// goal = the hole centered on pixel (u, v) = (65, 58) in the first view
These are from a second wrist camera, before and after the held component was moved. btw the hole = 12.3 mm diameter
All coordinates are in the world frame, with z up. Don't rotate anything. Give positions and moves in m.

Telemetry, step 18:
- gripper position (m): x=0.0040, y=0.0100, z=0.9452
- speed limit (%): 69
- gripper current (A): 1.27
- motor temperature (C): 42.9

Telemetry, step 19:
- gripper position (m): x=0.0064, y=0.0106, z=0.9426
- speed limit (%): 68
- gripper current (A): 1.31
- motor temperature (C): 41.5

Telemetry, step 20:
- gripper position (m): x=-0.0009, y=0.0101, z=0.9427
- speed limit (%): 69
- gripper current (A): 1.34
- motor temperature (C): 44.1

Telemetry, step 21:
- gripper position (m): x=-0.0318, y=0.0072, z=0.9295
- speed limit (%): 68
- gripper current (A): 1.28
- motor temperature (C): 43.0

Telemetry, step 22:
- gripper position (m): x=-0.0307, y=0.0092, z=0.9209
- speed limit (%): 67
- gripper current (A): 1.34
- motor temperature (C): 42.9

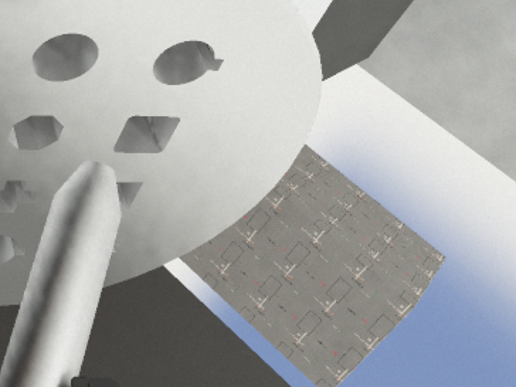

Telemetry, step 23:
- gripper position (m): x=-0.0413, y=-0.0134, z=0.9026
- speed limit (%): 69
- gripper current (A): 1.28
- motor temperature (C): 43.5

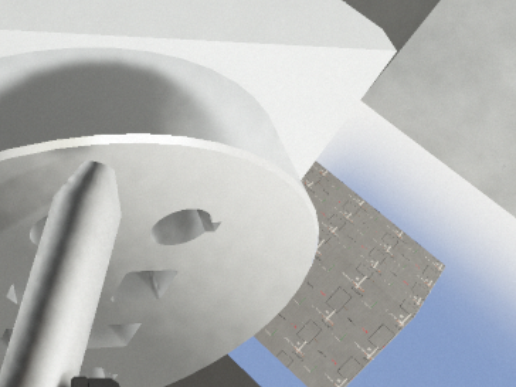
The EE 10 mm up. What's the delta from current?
x=0.0000, y=0.0000, z=0.0100
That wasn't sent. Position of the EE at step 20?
x=-0.0009, y=0.0101, z=0.9427
